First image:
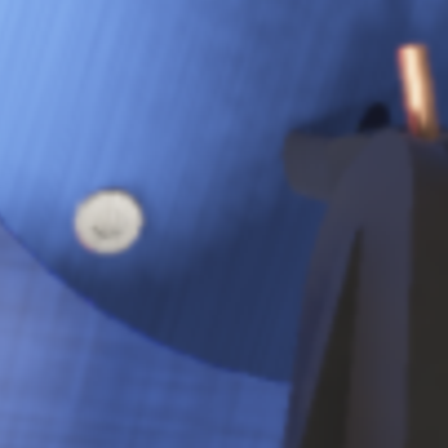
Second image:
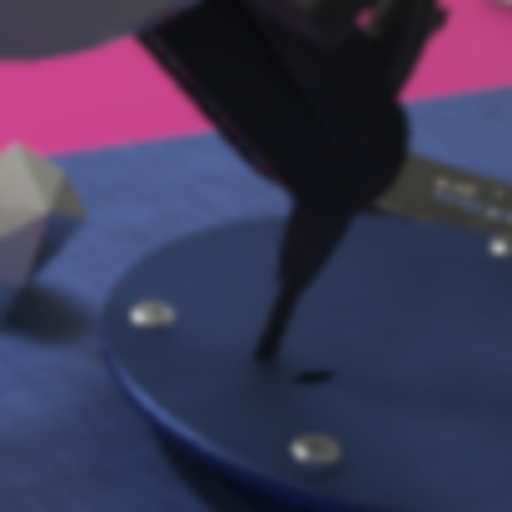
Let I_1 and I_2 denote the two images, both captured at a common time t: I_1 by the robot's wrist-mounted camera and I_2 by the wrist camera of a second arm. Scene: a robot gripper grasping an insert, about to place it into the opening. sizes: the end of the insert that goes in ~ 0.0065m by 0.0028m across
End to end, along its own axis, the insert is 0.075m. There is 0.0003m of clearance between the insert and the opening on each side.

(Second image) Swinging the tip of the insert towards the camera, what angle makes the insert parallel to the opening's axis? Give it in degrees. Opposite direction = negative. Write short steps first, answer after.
If it were straight, the insert would be seen about 63° from end-on
It's seen about 66° from end-on
Its back end leans 66 - 63 = 3° farther from the camera, so its tip points closer to the camera
Answer: -3

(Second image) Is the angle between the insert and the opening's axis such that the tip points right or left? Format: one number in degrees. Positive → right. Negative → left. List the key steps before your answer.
Tip at (264, 355)
50 mm back along its center line: (392, 42)
If it were straight, that would be at (308, 25)
The difference has a component of 85.7 px right
At about 7.36 px/mm, that's 85.7 / 7.36 = 11.6 mm
Its back end leans asin(11.6 / 50) = 13° that way, so its tip points left
Answer: -13

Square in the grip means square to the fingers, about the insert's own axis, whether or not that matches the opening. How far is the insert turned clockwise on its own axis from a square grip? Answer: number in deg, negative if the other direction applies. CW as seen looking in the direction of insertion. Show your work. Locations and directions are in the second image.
Across its tip, its midline runs from (256, 350) to (271, 360)
Square in the fingers, that would run from (259, 350) to (268, 360)
So it's rolled about 28° counterclockwise
Answer: -28

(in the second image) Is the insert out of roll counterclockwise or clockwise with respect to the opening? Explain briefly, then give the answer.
Across its tip, its midline runs from (256, 350) to (271, 360)
Matched to the opening, that would run from (258, 350) to (269, 360)
So it's rolled about 23° counterclockwise
Answer: counterclockwise

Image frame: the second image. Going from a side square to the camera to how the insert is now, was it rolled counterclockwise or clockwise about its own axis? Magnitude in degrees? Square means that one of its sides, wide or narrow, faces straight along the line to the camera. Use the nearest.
Can't tell exactly from this view: probably between 29° clockwise and 24° counterclockwise. I'd look again from closer, or from another side.

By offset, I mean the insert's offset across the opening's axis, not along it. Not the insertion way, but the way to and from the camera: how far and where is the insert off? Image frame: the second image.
2.9 mm too far from the camera
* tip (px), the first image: (295, 161)
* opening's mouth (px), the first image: (372, 136)
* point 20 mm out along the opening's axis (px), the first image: (429, 193)
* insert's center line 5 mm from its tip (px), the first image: (314, 165)
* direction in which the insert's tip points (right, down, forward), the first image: [-0.47, 0.05, 0.88]
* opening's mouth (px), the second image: (314, 376)
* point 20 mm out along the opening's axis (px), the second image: (332, 249)
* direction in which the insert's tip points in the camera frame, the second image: [-0.35, 0.87, 0.35]
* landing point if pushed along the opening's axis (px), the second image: (263, 359)
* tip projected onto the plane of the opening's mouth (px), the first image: (294, 159)
